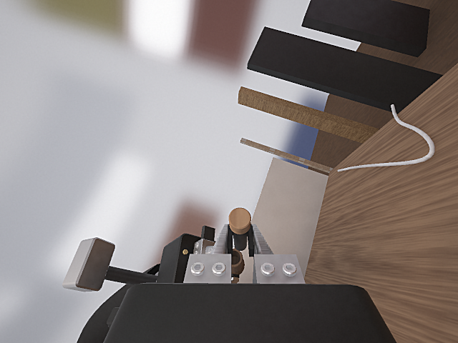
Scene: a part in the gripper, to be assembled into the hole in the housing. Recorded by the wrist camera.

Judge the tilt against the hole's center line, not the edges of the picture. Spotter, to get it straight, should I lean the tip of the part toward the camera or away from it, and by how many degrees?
Toward the camera, 3.9°
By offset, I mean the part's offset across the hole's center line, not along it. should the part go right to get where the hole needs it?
no
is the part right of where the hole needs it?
yes
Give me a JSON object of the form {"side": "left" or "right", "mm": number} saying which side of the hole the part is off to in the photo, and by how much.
{"side": "right", "mm": 5}
